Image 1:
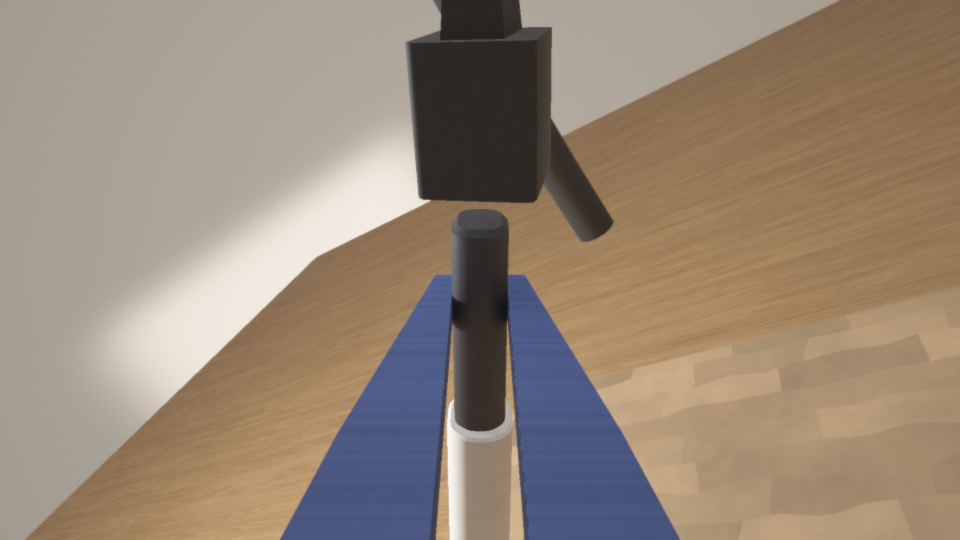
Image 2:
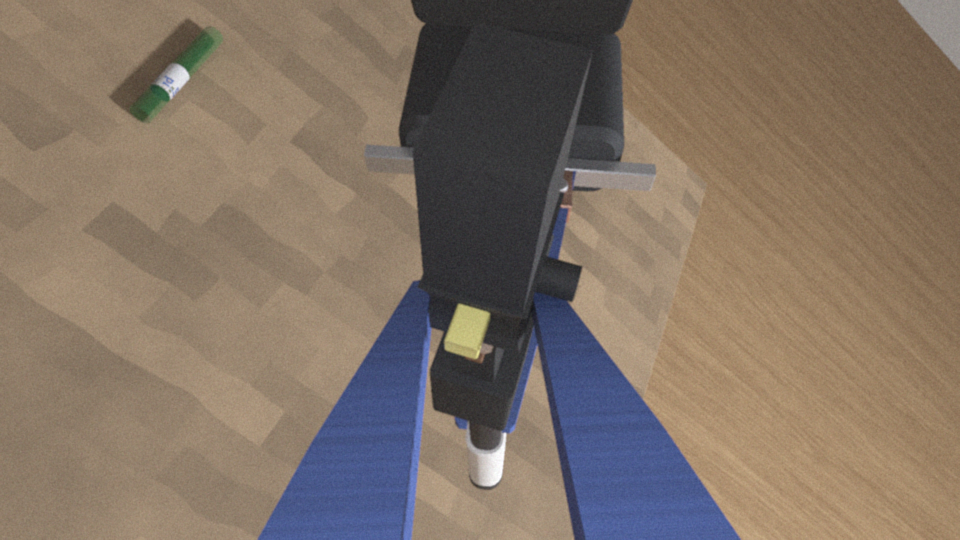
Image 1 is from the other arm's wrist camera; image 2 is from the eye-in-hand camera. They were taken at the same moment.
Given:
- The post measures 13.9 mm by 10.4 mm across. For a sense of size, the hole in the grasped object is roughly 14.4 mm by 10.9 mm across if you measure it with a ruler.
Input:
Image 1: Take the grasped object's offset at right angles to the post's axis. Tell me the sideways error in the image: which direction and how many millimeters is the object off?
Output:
Right, 1.6 mm
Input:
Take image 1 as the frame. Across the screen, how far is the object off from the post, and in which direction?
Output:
1.6 mm to the right
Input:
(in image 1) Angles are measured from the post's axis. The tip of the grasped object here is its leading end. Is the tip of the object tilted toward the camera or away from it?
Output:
away
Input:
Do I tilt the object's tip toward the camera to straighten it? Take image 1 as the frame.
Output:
Yes.
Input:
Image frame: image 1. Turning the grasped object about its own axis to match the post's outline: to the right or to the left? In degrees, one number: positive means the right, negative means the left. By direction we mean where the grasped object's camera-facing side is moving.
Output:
11.3
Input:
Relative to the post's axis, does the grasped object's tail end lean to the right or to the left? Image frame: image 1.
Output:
Left
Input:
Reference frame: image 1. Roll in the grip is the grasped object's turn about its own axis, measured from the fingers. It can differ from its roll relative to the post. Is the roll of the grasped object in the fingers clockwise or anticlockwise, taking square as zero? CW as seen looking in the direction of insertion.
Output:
Clockwise
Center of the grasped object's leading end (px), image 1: (488, 180)
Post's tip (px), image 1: (480, 218)
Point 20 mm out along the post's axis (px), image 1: (480, 105)
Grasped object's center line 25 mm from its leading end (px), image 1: (483, 29)
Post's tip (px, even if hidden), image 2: (486, 389)
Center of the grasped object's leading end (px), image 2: (480, 380)
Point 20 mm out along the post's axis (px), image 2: (486, 363)
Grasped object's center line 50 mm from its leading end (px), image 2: (489, 288)
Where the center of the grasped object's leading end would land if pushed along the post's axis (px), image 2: (480, 388)
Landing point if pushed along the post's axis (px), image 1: (488, 218)
